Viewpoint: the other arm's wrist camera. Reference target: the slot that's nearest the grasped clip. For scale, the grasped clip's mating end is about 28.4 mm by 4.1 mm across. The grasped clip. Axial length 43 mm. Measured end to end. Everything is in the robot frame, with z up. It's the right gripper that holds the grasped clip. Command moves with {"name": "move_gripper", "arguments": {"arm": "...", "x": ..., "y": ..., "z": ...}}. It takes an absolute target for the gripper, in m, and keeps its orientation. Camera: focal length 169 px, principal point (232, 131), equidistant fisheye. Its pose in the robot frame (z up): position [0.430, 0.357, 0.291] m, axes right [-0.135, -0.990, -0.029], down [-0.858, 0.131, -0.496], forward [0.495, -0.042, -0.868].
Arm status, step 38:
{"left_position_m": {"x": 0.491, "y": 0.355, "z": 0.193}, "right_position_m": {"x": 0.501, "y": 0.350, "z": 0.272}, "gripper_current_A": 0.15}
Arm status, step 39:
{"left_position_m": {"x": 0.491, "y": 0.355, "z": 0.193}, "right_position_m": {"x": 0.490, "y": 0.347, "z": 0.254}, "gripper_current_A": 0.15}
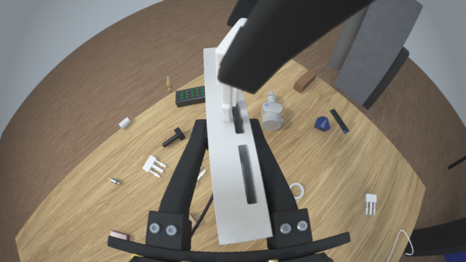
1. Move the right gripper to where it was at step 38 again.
{"name": "move_gripper", "arguments": {"arm": "right", "x": 0.501, "y": 0.350, "z": 0.272}}
